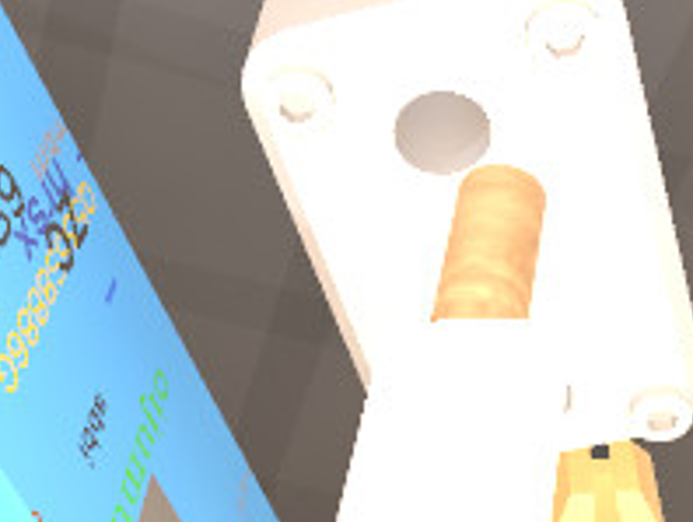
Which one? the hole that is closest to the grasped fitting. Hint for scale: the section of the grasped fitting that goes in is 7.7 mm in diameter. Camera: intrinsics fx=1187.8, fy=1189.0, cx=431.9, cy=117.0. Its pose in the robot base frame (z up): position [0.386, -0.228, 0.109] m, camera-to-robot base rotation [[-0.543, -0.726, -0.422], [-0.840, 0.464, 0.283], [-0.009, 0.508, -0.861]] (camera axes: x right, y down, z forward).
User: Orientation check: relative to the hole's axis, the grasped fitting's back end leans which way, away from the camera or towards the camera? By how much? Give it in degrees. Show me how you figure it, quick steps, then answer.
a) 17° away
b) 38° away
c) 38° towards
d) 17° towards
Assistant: If it were straight, the grasped fitting would be seen about 34° from end-on
It's seen about 51° from end-on
Its back end leans 51 - 34 = 17° away from the camera, so its tip points towards the camera
=> a

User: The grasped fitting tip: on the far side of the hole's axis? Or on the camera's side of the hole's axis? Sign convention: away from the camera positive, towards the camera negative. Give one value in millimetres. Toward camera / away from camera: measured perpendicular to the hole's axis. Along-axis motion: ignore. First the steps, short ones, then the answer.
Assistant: Tip at [502, 191], hole at [442, 133]
Gap along the axis ≈ 3.7 mm
Pushed straight in, it lands at [501, 168]
Its miss has a component of 37.0 px away from the camera
Scale that way ≈ 9.48 px/mm
Offset = 37.0 / 9.48 = 3.9 mm
=> 3.9

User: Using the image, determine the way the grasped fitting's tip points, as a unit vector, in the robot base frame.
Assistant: [0.14, -0.29, -0.95]

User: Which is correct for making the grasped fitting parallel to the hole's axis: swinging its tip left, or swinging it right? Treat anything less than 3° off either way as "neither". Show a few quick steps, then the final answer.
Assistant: Tip at [502, 191]
20 mm back along its center line: [466, 391]
If it were straight, that would be at [514, 346]
The difference has a component of 49.1 px left
At about 13.42 px/mm, that's 49.1 / 13.42 = 3.7 mm
Its back end leans asin(3.7 / 20) = 11° that way, so its tip points right
=> Left

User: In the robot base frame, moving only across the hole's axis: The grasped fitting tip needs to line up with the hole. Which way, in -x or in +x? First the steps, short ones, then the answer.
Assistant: Move right ≈ -5.1 mm, along [-0.50, -0.86, 0.00]
Move away from the camera ≈ -3.9 mm, along [-0.86, 0.50, 0.00]
x: -5.1 × -0.5 + -3.9 × -0.86 = 5.9 mm
=> +x

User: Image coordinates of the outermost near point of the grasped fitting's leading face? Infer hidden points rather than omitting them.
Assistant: [500, 162]

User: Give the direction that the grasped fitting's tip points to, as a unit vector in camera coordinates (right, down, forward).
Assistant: [0.18, -0.72, 0.67]

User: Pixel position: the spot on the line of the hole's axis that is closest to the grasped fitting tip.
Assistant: [442, 156]
